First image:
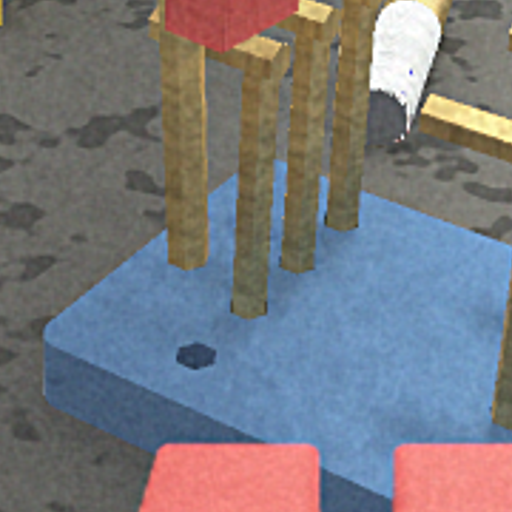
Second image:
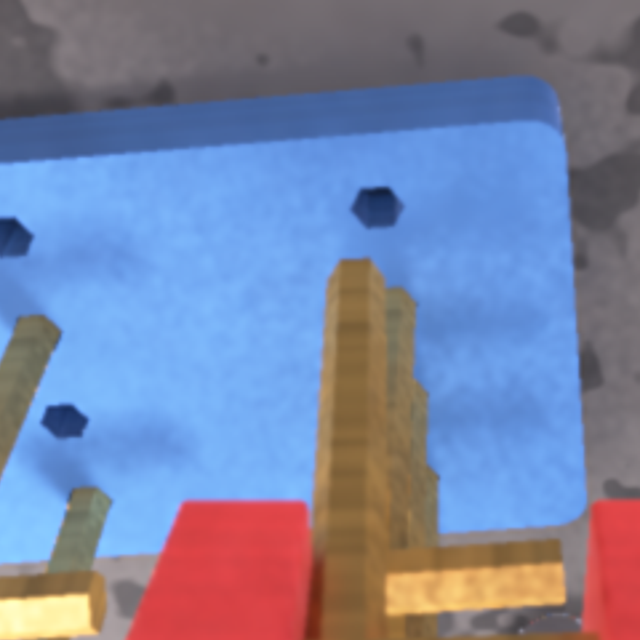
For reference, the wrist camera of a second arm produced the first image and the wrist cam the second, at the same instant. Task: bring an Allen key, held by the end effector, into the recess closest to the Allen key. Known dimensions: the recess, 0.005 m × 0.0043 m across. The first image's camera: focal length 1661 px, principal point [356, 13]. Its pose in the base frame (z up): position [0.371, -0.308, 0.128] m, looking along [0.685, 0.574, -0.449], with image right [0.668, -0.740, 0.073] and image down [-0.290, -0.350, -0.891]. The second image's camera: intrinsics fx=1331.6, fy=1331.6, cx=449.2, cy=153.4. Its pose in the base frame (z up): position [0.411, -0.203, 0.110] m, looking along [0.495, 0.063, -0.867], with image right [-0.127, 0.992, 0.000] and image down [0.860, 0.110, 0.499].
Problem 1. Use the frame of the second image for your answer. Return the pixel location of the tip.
[356, 277]
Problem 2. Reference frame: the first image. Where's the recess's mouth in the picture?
[196, 356]
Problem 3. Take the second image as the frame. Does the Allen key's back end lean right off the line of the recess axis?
Yes
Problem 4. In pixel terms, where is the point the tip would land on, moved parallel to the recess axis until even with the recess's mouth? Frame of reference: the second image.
[366, 179]
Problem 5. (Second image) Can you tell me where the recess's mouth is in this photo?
[377, 207]
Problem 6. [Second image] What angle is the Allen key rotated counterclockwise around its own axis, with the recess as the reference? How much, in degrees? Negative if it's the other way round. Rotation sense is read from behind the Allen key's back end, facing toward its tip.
-5.4
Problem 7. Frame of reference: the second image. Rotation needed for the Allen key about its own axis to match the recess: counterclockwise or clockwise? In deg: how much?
Counterclockwise, 5.4°
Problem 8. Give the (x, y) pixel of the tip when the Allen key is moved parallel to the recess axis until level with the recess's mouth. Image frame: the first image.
[184, 372]
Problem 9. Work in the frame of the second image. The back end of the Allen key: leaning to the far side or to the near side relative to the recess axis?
Near side
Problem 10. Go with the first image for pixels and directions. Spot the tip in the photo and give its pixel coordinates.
[188, 260]
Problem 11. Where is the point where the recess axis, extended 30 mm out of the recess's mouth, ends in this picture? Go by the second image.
[357, 436]
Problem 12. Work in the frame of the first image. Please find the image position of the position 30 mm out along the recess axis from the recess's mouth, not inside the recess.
[204, 125]
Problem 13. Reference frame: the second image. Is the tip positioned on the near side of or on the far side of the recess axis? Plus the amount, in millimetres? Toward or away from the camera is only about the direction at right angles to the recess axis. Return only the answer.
Near side, 3 mm
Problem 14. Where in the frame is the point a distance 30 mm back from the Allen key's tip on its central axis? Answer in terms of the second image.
[347, 560]
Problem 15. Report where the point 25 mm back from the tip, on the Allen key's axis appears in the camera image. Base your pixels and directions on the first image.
[182, 52]
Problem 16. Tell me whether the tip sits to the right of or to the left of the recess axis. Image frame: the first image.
Left
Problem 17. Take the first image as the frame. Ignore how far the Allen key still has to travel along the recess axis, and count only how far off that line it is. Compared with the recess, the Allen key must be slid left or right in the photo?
Right
